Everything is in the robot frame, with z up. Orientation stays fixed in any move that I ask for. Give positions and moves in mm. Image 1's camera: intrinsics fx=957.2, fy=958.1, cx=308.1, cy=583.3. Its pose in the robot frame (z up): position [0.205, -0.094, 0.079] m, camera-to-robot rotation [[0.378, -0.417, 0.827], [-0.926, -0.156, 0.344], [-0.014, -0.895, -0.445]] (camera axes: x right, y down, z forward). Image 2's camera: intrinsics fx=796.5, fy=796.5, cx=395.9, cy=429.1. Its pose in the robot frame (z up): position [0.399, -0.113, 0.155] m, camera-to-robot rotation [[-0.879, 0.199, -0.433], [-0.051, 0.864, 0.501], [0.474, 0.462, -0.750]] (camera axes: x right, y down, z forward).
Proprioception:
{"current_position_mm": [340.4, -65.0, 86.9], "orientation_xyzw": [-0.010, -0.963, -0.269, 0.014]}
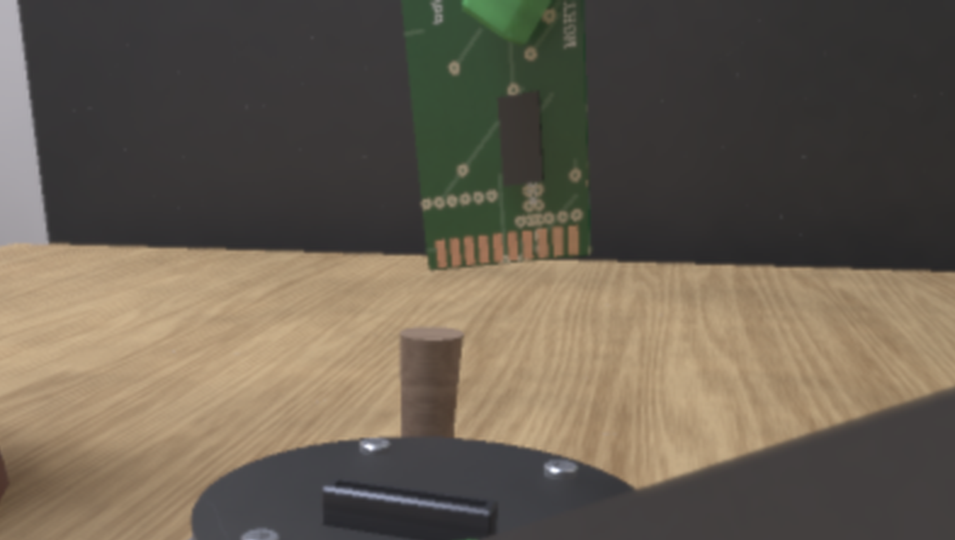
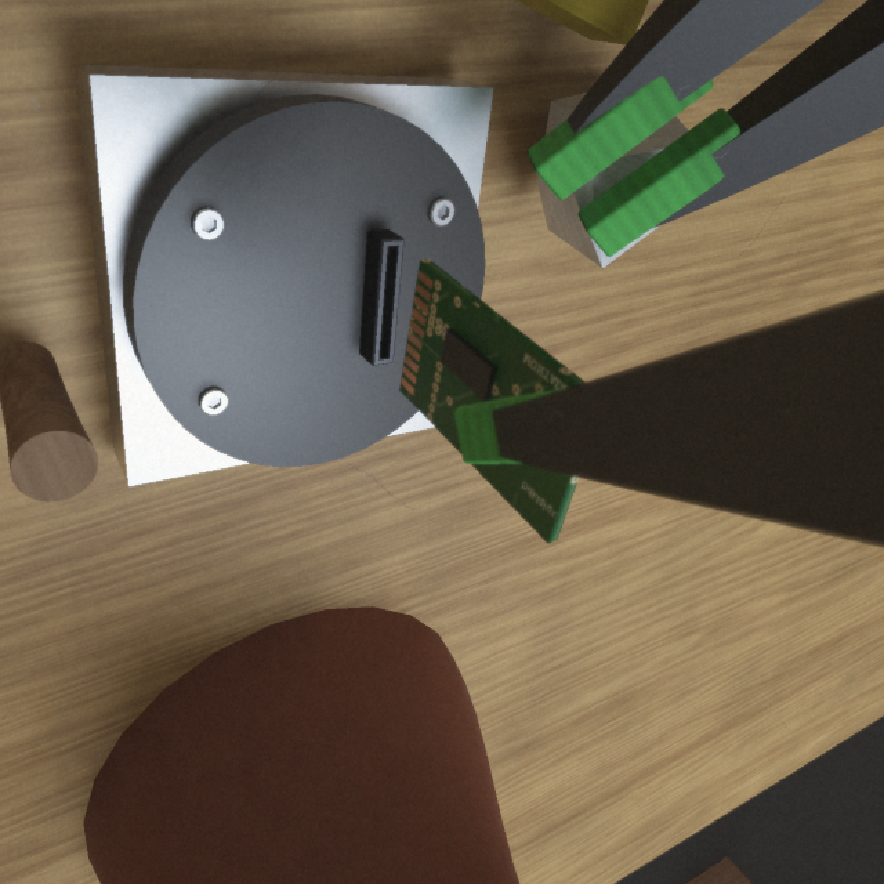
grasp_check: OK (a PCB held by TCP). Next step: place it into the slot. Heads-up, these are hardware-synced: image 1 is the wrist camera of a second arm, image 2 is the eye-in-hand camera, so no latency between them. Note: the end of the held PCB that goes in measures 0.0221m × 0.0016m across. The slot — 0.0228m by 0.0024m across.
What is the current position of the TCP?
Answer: [340.4, -65.0, 86.9]

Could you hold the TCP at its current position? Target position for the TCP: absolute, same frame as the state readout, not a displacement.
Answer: [340.4, -65.0, 86.9]
